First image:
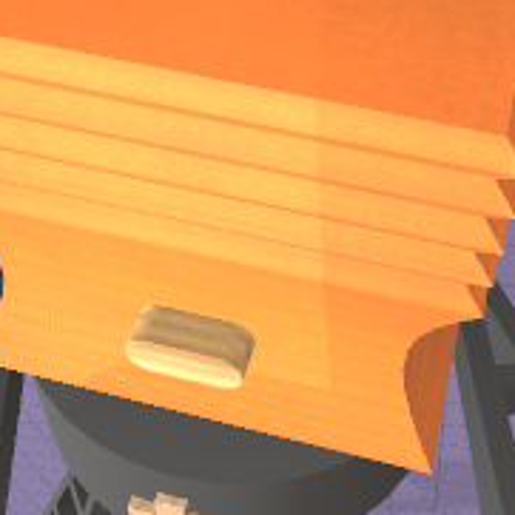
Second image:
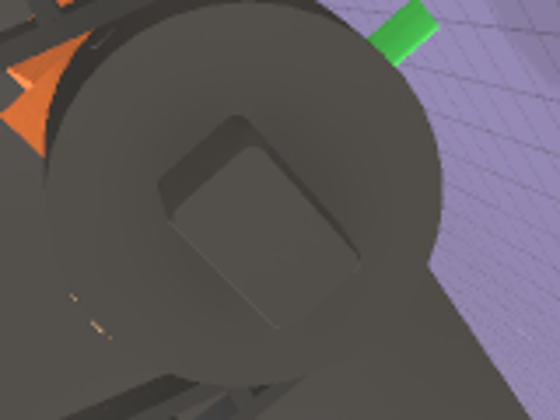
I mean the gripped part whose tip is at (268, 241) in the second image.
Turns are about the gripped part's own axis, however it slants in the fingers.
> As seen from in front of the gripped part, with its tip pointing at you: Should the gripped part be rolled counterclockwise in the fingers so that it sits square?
no
